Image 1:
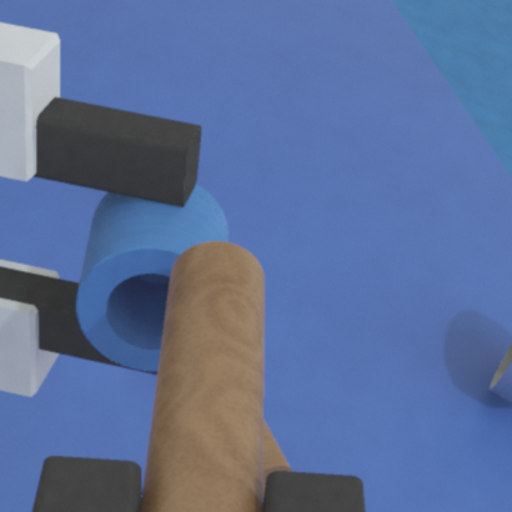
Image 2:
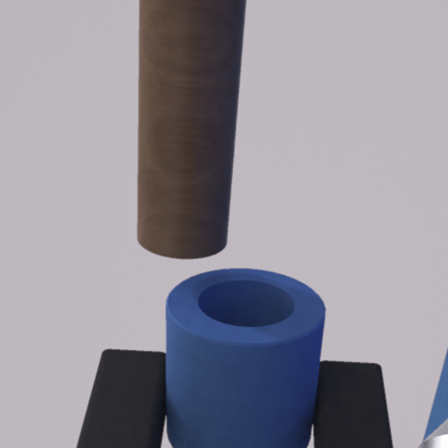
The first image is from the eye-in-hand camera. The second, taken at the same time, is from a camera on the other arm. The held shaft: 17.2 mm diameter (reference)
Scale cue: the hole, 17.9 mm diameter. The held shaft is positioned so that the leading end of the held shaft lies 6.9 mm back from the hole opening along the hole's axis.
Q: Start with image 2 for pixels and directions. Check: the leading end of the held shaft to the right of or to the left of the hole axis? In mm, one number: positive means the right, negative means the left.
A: -12

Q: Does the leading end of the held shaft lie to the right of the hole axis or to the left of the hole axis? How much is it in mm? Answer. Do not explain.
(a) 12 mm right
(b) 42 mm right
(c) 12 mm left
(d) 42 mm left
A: c

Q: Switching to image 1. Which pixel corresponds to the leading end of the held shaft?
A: x=217, y=281

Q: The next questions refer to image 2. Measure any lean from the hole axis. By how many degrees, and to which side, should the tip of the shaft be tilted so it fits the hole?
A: 2° to the right

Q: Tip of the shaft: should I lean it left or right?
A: Right.

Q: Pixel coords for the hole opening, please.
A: x=246, y=302

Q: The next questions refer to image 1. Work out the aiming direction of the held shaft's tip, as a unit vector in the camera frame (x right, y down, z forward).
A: [0.02, -0.65, 0.76]

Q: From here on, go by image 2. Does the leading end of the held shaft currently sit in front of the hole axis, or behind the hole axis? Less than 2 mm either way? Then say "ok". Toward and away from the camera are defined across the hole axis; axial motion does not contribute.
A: Behind

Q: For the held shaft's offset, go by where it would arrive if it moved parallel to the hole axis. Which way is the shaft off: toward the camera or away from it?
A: Away from the camera, 12 mm.

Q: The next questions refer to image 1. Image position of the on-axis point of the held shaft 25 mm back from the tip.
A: x=211, y=370

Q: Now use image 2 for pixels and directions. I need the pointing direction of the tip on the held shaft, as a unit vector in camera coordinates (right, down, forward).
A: [-0.11, 0.86, 0.50]

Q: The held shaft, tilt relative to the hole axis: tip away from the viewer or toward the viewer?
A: Away

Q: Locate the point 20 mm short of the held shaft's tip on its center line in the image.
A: x=187, y=137

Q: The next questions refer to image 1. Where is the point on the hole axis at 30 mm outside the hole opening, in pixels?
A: x=142, y=413

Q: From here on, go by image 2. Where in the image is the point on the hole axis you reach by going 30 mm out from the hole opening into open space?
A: x=255, y=142

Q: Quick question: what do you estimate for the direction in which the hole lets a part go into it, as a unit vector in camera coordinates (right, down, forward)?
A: [-0.08, 0.87, 0.48]

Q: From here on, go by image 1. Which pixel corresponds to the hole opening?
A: x=152, y=312

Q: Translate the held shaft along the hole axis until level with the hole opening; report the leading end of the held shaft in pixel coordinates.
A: x=217, y=260

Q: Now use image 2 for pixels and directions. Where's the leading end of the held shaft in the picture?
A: x=182, y=238

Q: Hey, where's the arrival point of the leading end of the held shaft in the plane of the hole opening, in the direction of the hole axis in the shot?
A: x=182, y=270

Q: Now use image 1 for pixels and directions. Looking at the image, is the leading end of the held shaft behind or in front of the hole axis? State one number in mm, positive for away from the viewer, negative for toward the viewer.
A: -13

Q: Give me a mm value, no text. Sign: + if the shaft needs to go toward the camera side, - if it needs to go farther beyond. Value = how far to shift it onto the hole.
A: -13

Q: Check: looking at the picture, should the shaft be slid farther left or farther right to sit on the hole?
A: Farther left

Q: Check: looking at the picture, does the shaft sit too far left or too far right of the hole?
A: Too far right
